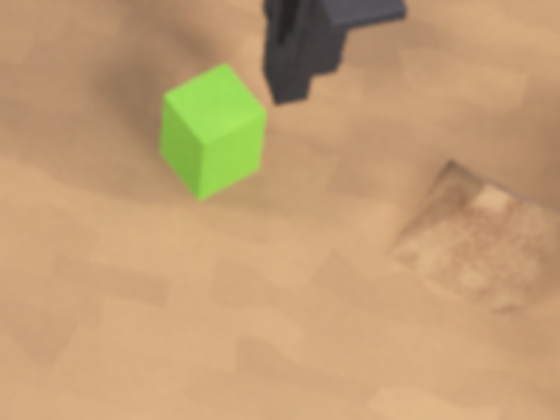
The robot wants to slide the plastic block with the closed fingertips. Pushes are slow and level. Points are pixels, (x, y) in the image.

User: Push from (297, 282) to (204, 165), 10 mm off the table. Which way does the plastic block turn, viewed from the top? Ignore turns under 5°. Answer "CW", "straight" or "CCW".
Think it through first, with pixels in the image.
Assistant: In the image, it goes mostly up.
The center of mass is at (212, 132). Projected to the push's height, it's at (210, 145).
The push's line passes left of the center of mass.
Pushing up, left of the center of mass, turns it clockwise.
Answer: CW
